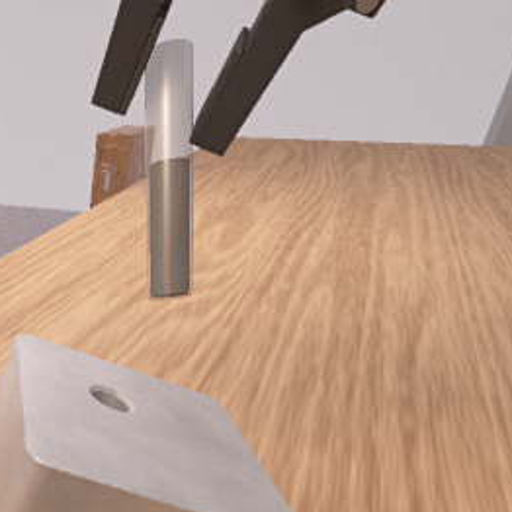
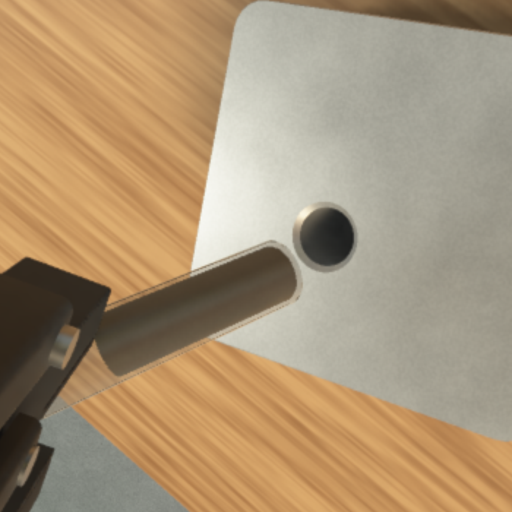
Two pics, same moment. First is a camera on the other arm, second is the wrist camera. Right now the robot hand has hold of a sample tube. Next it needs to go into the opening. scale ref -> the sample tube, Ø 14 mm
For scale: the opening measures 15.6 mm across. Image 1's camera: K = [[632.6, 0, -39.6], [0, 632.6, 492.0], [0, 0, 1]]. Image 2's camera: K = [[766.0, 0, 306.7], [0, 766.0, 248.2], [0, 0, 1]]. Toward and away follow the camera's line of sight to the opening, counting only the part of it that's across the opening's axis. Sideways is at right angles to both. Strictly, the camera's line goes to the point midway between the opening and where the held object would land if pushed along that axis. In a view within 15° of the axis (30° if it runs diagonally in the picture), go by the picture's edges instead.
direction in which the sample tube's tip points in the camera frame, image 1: [0.07, 0.98, 0.20]
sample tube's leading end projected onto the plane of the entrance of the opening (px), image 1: (111,408)
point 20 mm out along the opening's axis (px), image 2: (291,242)
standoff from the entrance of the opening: 42 mm
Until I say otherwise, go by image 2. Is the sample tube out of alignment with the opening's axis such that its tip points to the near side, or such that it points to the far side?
near side
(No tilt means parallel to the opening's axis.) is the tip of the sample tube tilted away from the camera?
no
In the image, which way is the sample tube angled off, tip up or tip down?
Tip up
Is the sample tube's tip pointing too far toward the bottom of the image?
No
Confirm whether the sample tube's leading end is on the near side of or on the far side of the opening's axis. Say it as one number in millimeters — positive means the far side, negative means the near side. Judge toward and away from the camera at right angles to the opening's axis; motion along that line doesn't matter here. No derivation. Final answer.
-8
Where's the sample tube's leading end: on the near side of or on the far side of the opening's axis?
near side
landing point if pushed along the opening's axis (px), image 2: (355,253)
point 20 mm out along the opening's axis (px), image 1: (137,350)
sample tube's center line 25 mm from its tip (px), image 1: (169,216)
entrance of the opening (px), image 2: (324,237)
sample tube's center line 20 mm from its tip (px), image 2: (202,305)
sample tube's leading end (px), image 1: (169,298)
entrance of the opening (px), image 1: (112,398)
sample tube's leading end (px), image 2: (283,270)
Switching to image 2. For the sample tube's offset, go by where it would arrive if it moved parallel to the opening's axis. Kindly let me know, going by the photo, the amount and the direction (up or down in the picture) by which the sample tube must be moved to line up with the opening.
Up, 6 mm
